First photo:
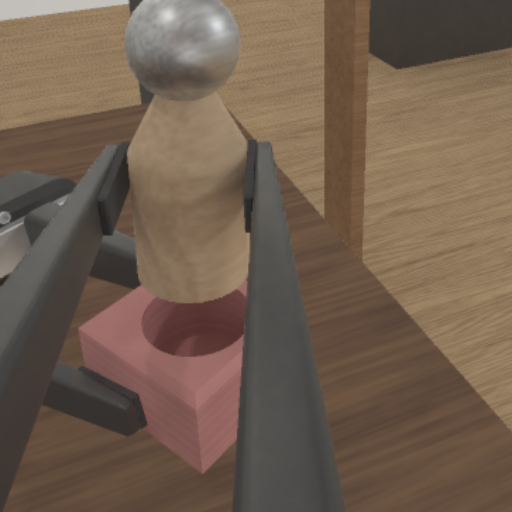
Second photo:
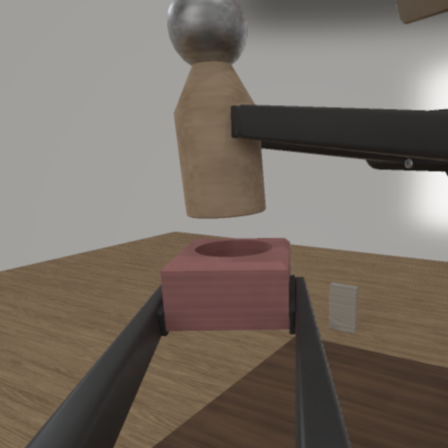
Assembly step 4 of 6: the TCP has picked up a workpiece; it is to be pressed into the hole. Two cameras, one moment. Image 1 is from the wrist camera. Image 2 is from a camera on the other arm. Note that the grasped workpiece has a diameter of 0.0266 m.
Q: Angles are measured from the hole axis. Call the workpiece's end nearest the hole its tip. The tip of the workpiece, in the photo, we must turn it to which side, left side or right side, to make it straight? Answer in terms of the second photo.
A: left

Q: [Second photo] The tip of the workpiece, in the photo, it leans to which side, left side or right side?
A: right

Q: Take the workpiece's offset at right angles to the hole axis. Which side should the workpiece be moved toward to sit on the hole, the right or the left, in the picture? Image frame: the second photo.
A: right

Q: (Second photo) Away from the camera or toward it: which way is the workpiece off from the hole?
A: toward

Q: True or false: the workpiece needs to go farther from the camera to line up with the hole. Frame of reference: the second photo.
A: True
